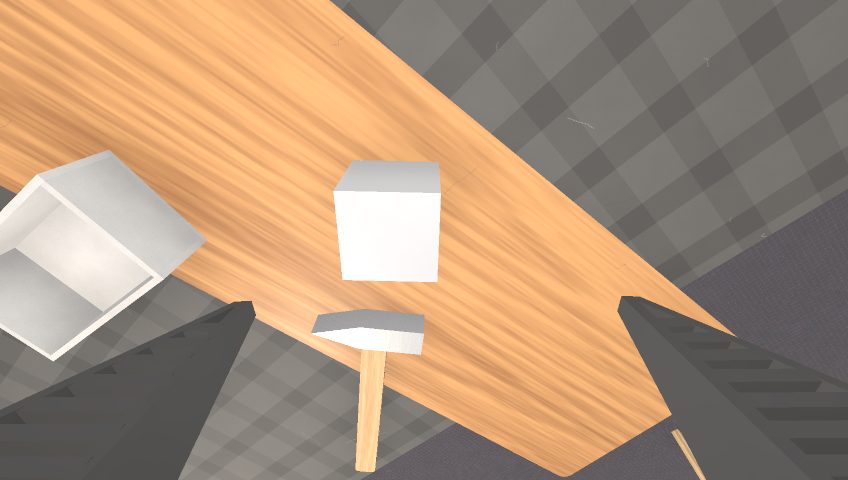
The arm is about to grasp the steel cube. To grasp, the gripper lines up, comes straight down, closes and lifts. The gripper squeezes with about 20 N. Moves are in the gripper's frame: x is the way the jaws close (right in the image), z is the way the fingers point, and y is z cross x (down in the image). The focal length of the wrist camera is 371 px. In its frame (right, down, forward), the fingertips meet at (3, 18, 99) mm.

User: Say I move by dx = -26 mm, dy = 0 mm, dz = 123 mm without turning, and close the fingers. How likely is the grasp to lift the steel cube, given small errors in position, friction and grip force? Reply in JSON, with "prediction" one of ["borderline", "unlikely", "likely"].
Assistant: {"prediction": "borderline"}
